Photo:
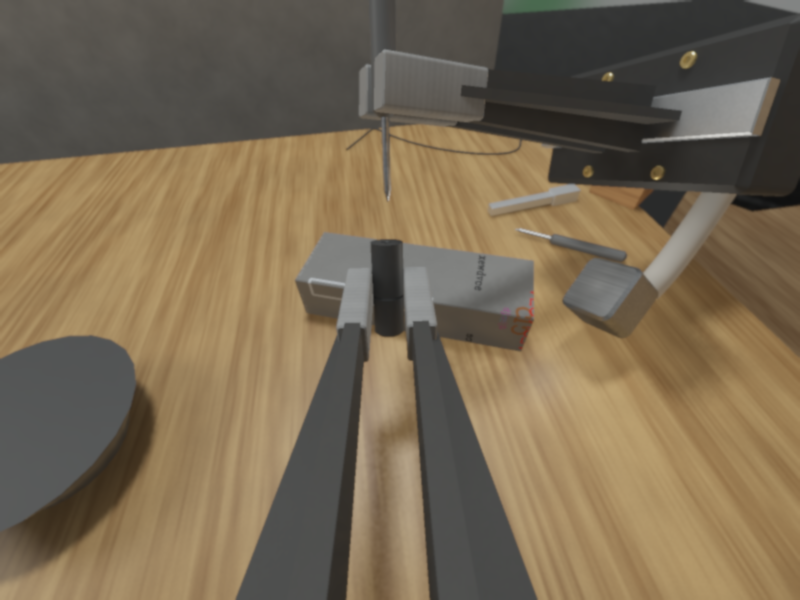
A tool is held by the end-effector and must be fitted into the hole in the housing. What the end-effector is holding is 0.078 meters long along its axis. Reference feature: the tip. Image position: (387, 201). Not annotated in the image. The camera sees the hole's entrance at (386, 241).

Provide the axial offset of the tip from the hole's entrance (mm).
14

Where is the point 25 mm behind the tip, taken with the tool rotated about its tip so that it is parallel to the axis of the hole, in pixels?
(384, 122)

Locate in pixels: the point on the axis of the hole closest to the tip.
(385, 202)

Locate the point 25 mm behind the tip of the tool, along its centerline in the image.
(385, 122)

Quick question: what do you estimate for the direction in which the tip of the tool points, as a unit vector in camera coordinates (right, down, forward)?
[0.01, 0.93, 0.36]

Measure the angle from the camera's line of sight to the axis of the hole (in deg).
78.4

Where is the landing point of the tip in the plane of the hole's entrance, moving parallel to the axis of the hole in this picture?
(388, 241)

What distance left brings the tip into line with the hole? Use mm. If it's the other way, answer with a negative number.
1

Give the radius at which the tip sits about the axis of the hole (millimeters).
2

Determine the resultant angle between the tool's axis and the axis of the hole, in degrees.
0.3
